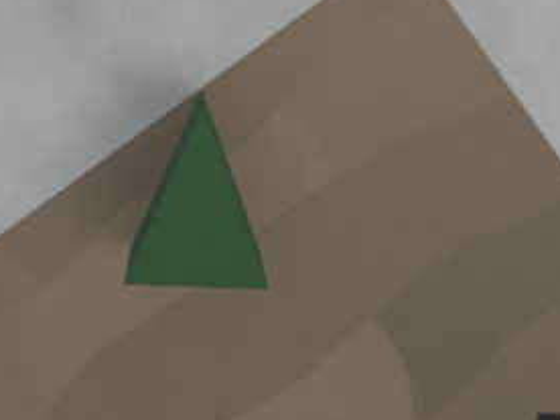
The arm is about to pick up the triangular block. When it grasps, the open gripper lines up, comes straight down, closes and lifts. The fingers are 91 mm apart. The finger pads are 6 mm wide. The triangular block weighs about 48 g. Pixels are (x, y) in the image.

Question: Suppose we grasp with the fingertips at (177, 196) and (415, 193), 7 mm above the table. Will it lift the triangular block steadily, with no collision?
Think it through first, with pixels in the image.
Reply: Way in: a finger hits the triangular block at (164, 211).
Answer: No
